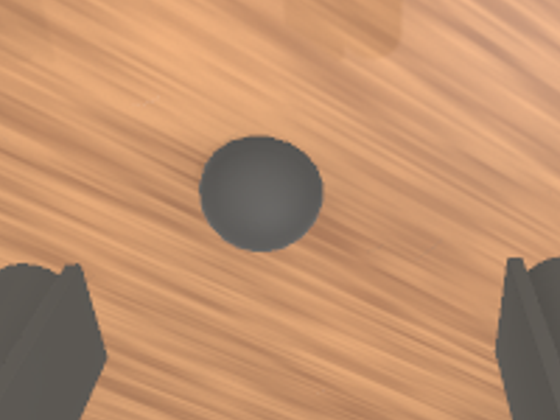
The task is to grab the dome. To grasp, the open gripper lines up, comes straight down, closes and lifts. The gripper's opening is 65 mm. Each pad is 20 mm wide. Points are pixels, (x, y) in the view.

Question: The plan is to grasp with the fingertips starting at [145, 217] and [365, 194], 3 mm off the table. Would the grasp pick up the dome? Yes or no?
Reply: Yes
